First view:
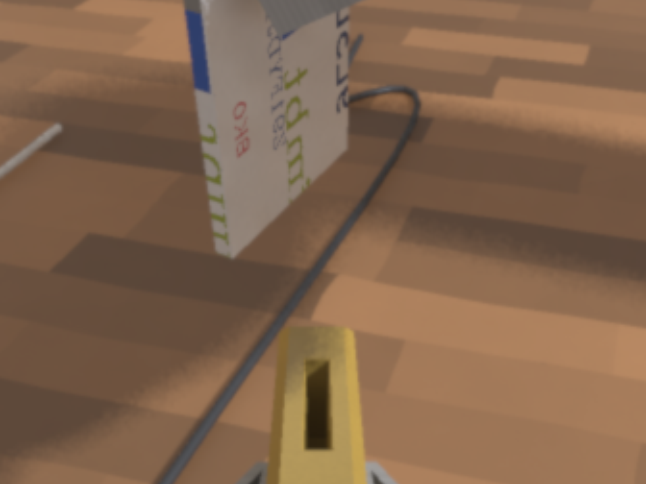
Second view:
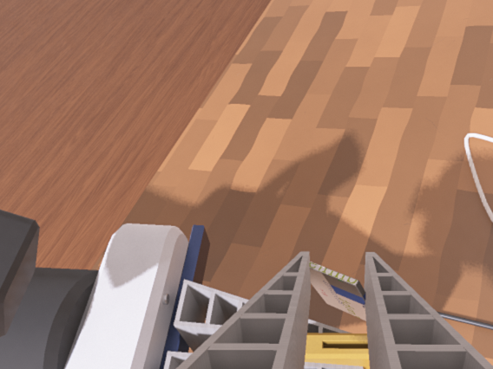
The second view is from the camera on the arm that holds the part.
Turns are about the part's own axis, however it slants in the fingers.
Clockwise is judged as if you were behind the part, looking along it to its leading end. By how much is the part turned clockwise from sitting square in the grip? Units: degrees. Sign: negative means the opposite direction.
32
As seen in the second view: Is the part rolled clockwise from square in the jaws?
yes
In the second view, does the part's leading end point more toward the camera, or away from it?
away
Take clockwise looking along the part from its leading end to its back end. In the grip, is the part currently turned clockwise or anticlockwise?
anticlockwise
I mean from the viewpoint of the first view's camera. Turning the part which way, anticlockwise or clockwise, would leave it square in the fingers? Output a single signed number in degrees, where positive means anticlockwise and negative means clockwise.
32
